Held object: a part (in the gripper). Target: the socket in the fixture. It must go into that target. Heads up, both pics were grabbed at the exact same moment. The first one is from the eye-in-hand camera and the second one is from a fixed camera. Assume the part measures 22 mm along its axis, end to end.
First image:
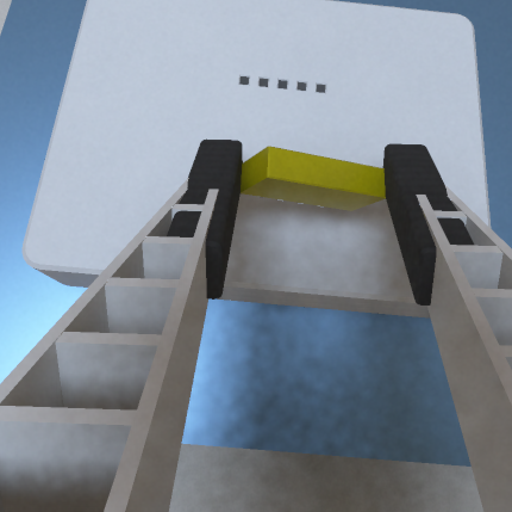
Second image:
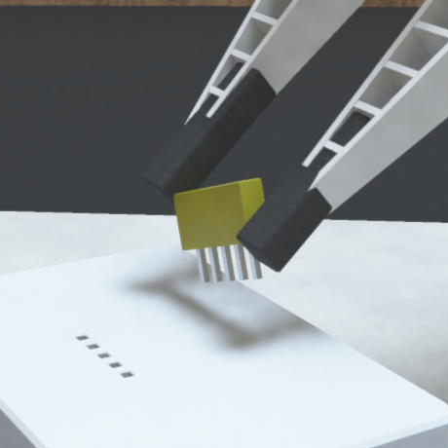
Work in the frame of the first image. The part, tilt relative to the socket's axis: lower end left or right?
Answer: Left
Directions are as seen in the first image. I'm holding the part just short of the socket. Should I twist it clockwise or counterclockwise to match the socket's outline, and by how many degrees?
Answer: Clockwise, 3 degrees.
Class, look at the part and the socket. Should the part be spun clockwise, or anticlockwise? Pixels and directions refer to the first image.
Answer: clockwise
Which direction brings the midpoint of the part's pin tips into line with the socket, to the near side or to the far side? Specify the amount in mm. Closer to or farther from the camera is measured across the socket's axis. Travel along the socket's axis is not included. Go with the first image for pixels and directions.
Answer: Far side, 32.8 mm
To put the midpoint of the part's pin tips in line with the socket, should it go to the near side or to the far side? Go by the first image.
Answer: Far side
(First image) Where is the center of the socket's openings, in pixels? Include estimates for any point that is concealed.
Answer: x=282, y=83
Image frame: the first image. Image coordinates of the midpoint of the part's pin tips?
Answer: x=280, y=197
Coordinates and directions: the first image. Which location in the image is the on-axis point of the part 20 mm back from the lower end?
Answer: x=325, y=174
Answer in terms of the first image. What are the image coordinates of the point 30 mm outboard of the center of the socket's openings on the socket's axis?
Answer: x=294, y=23
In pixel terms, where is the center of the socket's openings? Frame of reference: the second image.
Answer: x=103, y=354
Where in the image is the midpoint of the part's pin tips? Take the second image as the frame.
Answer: x=230, y=280
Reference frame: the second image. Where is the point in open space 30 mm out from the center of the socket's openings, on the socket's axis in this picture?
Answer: x=105, y=224
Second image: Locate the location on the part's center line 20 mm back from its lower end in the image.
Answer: x=216, y=194
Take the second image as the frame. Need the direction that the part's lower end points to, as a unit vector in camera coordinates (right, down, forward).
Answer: [0.17, 0.98, 0.04]
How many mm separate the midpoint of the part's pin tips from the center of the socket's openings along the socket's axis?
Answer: 10.9 mm
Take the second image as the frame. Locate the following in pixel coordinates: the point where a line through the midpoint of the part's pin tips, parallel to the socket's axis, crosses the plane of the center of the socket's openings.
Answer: x=228, y=324
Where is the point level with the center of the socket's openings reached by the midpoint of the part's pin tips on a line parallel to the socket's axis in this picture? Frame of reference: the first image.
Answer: x=276, y=209
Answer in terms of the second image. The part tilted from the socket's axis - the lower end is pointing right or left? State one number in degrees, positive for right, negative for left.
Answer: 12
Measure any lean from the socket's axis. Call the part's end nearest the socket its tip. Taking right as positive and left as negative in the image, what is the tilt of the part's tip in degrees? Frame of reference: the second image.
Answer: 12°
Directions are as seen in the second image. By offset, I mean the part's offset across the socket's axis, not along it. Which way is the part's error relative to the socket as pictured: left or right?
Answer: Right
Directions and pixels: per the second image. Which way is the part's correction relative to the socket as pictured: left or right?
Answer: Left
